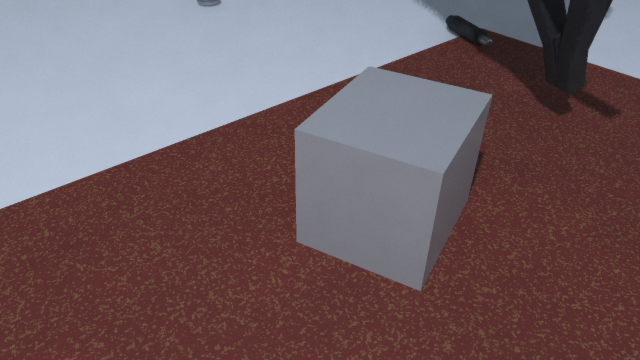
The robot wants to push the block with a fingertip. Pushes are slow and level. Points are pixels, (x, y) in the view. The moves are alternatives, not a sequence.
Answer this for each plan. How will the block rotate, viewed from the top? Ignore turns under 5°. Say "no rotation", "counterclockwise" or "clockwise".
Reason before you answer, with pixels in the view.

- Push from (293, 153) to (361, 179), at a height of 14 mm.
Center of mass: (392, 169)
Looking along the push, its line passes 1 mm left of the center of mass.
That leaves almost no lever to turn it.
Answer: no rotation

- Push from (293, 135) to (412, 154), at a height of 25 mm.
Center of mass: (392, 169)
Looking along the push, its line passes 10 mm left of the center of mass.
Pushing on the left turns it clockwise.
Answer: clockwise

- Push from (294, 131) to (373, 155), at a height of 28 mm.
Center of mass: (392, 169)
The line of the push goes through the center of mass.
That leaves almost no lever to turn it.
Answer: no rotation
